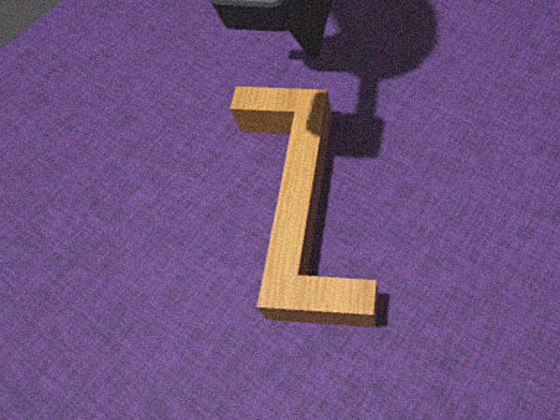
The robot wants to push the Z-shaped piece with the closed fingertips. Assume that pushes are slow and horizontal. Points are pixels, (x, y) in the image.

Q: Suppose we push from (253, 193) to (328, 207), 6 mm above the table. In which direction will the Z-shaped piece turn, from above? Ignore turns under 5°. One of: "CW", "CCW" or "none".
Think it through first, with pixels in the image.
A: In the image, it goes mostly right.
The center of mass is at (299, 196). Projected to the push's height, it's at (301, 202).
The push's line passes through the center of mass.
Pushing right, through the center of mass, slides it with almost no turn.
Answer: none
